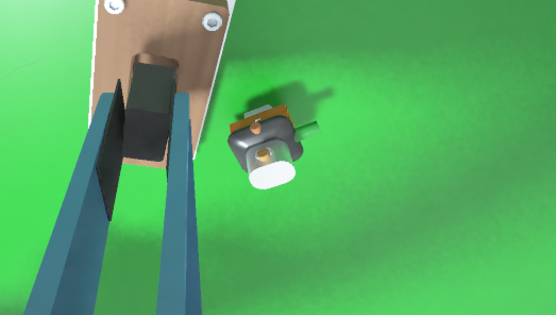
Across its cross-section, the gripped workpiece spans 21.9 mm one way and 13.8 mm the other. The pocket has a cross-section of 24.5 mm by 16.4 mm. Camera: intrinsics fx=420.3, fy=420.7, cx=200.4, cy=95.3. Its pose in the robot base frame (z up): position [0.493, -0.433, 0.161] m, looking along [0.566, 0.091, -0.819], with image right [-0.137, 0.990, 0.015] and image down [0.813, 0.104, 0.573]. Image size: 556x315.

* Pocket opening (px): (152, 84)
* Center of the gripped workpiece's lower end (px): (152, 89)
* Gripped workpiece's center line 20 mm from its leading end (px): (146, 129)
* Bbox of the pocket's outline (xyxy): [127, 53, 179, 113]
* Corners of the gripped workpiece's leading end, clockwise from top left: (135, 61), (176, 67), (167, 115), (129, 110)
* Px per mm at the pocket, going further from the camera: 2.2
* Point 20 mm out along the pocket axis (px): (148, 117)
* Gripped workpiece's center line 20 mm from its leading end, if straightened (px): (146, 126)
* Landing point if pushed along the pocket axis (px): (154, 72)
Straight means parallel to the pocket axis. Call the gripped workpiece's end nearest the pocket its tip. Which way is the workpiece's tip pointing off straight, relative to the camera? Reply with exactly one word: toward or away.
toward
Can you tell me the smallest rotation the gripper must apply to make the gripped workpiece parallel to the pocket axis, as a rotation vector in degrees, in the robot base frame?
[0, -5, 0]
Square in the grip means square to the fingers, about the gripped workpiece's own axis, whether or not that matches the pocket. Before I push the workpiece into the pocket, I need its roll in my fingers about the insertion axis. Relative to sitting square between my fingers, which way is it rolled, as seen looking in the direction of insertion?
Clockwise
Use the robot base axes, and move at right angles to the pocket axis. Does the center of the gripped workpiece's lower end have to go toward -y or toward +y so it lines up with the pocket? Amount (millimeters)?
-y, 0.3 mm
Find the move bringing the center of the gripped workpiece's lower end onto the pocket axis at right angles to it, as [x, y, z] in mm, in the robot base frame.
[5.6, -0.3, 0.0]
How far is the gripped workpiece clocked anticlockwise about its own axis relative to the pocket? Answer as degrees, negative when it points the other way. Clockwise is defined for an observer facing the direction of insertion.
0
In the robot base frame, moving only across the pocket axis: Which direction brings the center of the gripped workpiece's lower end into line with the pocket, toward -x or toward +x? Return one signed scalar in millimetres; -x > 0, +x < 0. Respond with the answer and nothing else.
-5.6
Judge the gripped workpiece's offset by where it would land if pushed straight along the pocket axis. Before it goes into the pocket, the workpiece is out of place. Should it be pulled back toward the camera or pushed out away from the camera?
Pushed out
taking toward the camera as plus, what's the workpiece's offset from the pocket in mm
+5.6 mm
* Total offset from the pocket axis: 5.6 mm
